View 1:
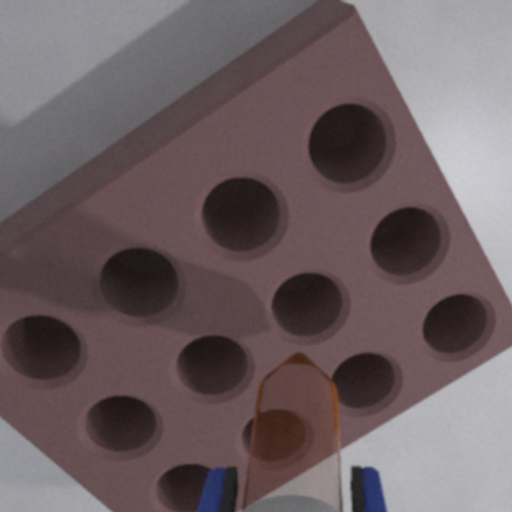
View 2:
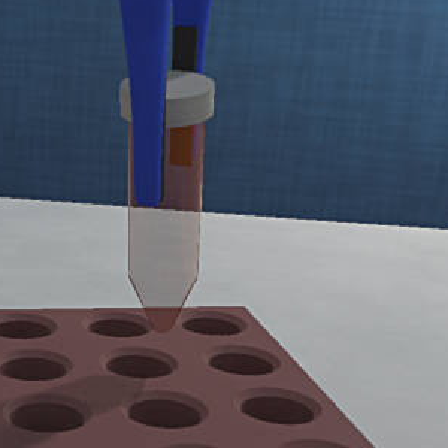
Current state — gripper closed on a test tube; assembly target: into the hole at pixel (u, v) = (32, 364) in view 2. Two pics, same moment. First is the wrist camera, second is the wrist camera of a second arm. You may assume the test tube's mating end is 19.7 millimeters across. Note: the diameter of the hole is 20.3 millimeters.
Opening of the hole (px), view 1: [241, 217]
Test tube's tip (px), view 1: [298, 360]
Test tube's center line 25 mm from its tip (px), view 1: [296, 415]
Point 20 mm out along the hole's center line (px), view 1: [249, 247]
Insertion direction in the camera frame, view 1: [-0.18, -0.48, 0.86]
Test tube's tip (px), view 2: [161, 328]
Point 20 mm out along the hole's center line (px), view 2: [34, 301]
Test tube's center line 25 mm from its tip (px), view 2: [163, 251]
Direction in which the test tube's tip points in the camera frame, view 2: [0.04, 0.84, 0.54]
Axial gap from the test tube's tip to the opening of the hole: 14.2 mm
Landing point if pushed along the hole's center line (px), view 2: [158, 372]
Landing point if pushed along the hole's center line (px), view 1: [291, 334]
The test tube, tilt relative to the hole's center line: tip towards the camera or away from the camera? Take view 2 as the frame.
Away
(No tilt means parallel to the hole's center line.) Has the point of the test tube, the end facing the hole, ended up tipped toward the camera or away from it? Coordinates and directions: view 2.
Away from it
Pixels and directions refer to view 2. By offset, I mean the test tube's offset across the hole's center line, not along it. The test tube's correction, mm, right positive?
-37.6 mm
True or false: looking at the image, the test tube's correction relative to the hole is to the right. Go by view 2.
False
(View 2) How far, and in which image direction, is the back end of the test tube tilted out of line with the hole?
4° to the left
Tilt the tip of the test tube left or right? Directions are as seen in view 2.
Left
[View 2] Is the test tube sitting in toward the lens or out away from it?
in
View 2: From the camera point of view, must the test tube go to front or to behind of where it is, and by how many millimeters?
To behind, 1.0 mm
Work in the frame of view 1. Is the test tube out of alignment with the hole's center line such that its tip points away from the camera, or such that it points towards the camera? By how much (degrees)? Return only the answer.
2 degrees away
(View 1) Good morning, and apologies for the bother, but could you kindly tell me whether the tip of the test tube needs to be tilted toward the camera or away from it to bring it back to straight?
Toward
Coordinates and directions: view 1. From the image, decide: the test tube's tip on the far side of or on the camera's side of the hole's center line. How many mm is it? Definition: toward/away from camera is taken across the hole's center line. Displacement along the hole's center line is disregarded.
37.4 mm to the far side
